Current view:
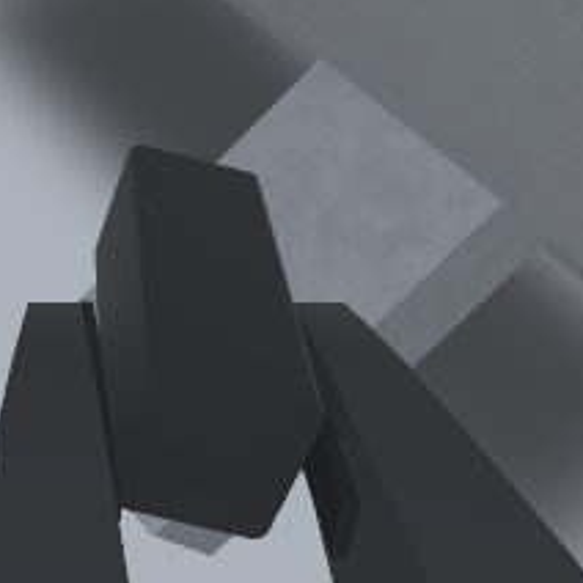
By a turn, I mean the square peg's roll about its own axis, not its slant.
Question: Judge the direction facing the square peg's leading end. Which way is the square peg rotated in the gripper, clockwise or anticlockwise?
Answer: anticlockwise
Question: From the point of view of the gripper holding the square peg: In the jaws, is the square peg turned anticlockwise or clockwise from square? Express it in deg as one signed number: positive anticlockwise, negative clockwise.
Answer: -14
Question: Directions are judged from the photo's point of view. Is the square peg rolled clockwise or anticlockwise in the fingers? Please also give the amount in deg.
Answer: clockwise, 14°
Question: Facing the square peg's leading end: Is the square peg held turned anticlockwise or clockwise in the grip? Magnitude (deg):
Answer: anticlockwise, 14°
